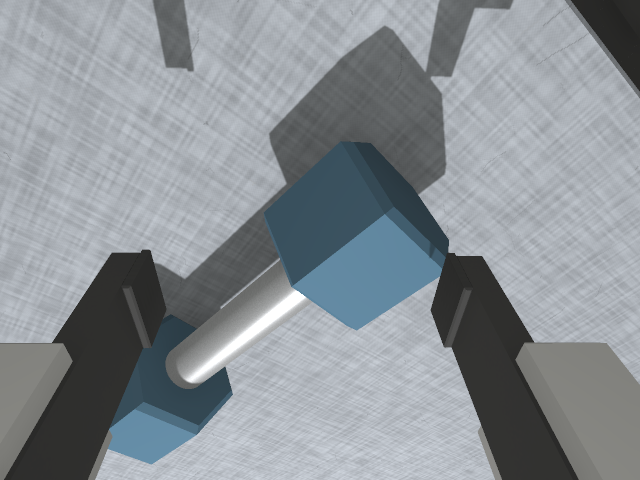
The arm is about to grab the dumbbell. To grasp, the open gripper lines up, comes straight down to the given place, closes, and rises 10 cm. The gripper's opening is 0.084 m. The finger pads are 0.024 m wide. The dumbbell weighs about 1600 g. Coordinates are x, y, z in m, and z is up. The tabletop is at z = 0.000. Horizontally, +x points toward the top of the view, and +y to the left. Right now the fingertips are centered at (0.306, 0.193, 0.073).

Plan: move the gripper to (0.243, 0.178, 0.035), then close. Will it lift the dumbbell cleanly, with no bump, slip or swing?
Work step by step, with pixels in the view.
Open fingertips: (247, 326) and (422, 326)
Their height above the table: 0.035 m
Way in: a finger hits the dumbbell at (244, 337).
Answer: No
